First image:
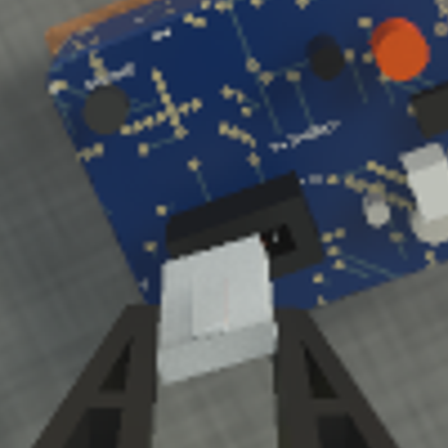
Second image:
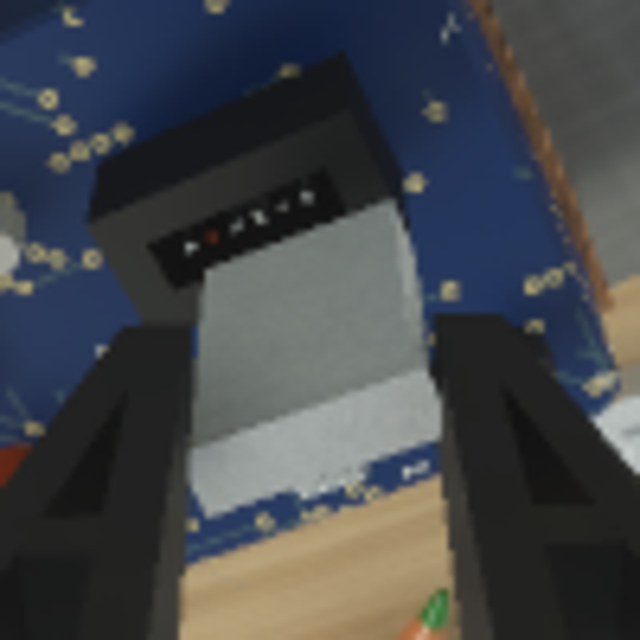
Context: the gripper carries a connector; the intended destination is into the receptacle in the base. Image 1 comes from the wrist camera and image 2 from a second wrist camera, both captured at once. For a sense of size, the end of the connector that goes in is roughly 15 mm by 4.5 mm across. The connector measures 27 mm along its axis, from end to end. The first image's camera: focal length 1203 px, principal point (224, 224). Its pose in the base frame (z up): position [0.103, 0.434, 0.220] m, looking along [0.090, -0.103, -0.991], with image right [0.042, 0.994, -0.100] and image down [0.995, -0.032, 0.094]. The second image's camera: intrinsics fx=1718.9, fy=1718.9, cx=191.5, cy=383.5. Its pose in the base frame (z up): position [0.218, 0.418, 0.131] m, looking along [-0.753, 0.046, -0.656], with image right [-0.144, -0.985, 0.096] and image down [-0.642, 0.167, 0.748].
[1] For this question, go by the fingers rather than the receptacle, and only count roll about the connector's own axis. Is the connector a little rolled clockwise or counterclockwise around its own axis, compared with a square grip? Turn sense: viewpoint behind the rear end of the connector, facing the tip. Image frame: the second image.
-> counterclockwise
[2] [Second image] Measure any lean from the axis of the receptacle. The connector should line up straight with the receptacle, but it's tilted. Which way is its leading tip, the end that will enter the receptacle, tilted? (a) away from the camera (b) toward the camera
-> a
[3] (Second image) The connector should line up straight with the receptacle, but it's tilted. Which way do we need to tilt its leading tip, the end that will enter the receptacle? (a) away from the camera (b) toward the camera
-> b
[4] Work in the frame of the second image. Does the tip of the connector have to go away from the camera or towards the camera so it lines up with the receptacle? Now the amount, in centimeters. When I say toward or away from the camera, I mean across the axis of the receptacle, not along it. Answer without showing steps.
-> towards, 0.02 cm
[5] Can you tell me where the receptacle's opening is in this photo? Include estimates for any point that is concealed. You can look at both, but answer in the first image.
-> (245, 253)
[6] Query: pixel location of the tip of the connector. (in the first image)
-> (216, 260)
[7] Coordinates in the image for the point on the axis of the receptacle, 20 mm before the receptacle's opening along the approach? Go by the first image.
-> (249, 310)
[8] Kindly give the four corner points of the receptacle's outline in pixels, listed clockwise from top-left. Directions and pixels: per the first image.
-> (194, 256), (286, 223), (297, 249), (205, 282)
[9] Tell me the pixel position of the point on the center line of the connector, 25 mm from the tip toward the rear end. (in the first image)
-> (216, 346)
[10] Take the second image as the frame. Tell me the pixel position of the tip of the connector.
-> (308, 259)
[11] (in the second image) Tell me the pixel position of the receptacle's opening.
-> (247, 231)
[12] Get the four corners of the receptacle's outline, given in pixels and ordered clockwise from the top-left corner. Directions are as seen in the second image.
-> (145, 244), (325, 167), (350, 218), (173, 292)
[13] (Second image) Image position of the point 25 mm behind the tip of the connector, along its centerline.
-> (313, 431)
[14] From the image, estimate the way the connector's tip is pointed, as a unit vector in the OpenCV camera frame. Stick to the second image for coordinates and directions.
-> [0.05, -0.49, 0.87]
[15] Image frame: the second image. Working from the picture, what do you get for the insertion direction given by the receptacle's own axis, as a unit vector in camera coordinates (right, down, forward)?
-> [0.04, -0.54, 0.84]
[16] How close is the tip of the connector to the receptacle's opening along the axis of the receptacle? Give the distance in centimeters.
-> 0.41 cm
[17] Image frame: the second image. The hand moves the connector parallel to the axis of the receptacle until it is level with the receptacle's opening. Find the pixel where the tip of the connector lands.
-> (307, 233)
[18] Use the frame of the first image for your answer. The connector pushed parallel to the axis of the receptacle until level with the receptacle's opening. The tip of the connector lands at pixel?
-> (216, 250)
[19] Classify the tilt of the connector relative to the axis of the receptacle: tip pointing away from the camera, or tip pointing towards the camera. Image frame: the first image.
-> towards
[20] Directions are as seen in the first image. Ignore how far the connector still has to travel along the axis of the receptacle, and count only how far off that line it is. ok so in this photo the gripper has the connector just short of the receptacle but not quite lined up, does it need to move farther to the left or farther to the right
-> farther to the right
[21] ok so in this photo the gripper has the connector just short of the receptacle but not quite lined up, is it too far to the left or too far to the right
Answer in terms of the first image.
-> too far to the left
